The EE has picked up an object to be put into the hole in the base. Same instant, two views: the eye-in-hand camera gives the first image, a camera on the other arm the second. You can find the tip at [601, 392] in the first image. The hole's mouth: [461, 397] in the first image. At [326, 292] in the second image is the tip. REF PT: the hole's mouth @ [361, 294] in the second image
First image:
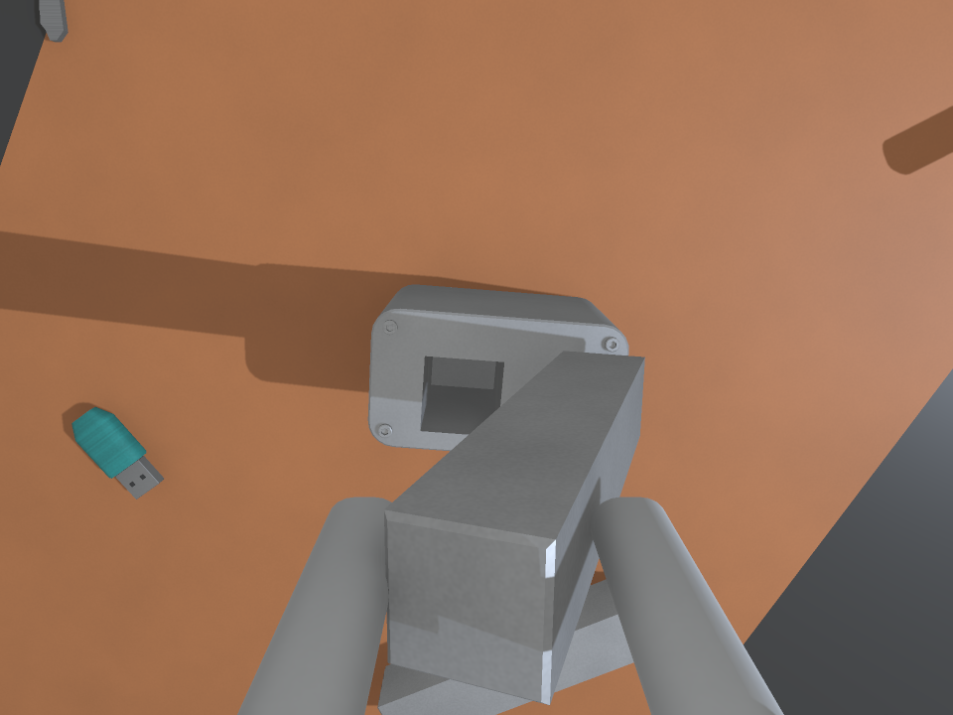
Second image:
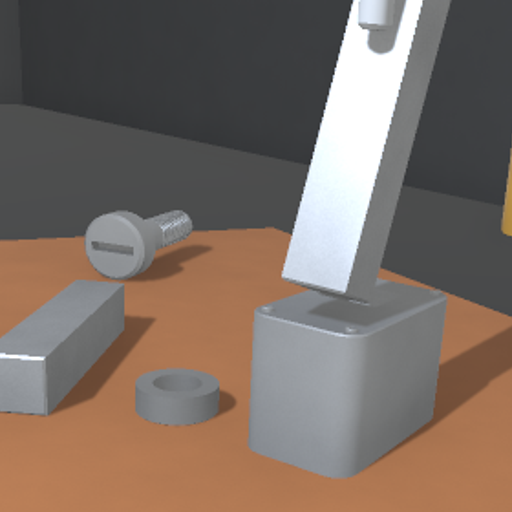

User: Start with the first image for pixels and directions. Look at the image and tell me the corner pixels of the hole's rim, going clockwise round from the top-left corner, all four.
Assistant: [424, 356], [504, 362], [497, 436], [420, 431]
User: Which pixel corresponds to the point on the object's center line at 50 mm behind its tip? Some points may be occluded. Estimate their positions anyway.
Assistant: [564, 451]
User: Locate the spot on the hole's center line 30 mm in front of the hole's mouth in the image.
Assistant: [459, 434]
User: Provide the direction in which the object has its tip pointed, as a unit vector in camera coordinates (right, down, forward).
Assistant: [0.34, -0.20, 0.92]
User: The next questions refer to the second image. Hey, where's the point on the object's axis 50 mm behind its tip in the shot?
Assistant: [366, 140]
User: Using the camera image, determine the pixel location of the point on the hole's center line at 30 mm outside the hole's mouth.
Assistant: [369, 212]
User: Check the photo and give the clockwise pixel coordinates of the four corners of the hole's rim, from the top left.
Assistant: [317, 294], [349, 282], [404, 294], [374, 307]
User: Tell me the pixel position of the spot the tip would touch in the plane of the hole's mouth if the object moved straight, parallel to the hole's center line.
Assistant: [324, 321]
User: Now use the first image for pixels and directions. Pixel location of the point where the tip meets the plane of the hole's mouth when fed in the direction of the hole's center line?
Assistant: [595, 382]
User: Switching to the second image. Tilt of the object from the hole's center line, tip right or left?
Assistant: left
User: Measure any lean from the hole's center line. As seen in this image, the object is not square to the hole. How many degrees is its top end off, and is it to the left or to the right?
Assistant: 10 degrees, to the right
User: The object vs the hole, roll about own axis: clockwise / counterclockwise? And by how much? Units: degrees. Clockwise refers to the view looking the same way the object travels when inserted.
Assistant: counterclockwise, 5°
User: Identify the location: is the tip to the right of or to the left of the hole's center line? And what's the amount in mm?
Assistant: left, 12.1 mm
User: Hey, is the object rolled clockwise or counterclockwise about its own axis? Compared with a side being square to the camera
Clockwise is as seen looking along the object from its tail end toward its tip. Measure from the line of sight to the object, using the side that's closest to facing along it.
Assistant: clockwise
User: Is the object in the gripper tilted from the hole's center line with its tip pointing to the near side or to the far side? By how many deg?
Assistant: near side, 17°
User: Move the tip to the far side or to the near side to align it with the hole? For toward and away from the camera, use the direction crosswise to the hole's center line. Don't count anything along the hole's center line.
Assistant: far side
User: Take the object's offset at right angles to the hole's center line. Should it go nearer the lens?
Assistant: No
